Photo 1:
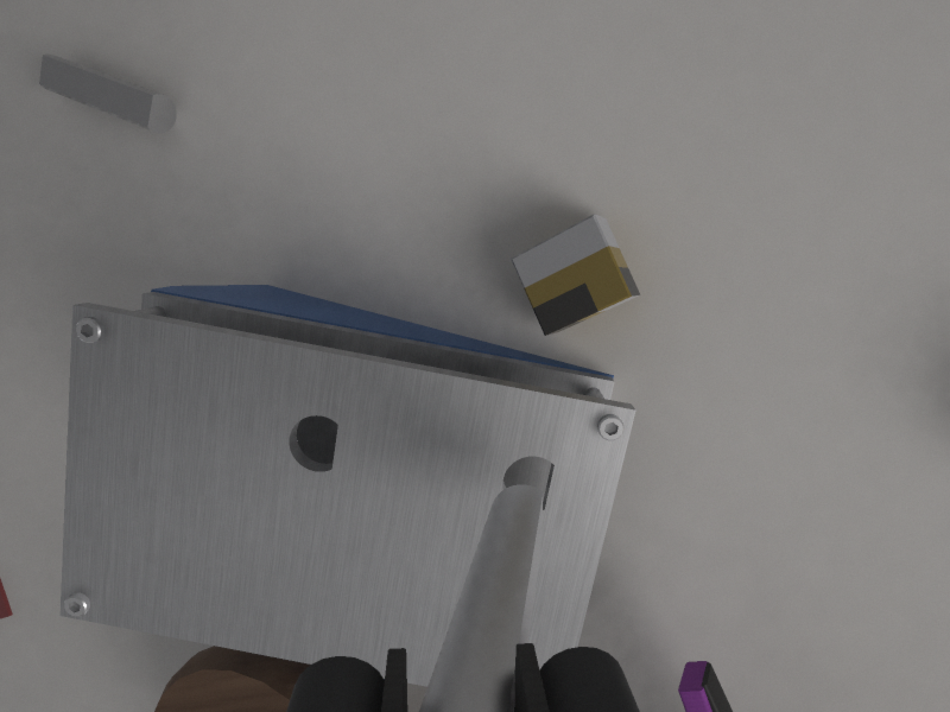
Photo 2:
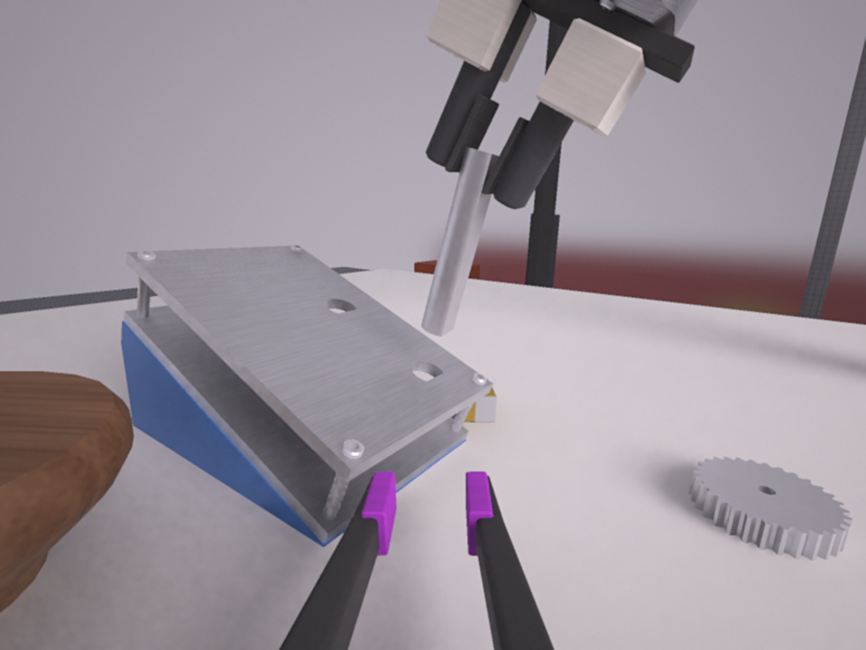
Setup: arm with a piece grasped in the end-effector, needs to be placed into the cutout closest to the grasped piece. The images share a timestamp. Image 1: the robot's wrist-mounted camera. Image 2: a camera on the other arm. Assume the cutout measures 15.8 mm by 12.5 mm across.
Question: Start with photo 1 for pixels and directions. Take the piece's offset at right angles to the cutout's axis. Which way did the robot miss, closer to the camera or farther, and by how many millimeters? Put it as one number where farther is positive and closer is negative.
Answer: -1.3 mm
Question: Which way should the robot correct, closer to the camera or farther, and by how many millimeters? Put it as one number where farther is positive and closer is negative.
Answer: +1.3 mm
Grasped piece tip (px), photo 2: (438, 329)
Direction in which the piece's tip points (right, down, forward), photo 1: [0.17, -0.17, 0.97]
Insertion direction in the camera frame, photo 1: [0.05, -0.20, 0.98]
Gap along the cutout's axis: 2.05 cm
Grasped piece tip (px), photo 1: (523, 516)
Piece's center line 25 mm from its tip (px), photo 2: (453, 274)
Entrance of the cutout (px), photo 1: (532, 484)
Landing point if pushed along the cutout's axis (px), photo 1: (521, 480)
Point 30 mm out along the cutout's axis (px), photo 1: (538, 540)
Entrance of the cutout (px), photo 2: (427, 371)
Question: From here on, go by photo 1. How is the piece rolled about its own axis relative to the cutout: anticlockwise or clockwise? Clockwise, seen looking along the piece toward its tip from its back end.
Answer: Anticlockwise
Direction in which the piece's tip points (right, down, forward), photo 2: [-0.24, 0.90, 0.37]
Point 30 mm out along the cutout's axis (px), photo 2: (451, 314)
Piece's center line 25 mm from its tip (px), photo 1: (511, 572)
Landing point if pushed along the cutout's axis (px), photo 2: (423, 367)
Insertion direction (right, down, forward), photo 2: [-0.34, 0.84, 0.43]
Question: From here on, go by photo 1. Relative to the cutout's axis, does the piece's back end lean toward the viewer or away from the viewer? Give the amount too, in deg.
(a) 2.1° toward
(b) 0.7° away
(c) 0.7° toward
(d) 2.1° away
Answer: a
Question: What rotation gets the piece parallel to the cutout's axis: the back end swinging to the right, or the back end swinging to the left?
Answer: Right
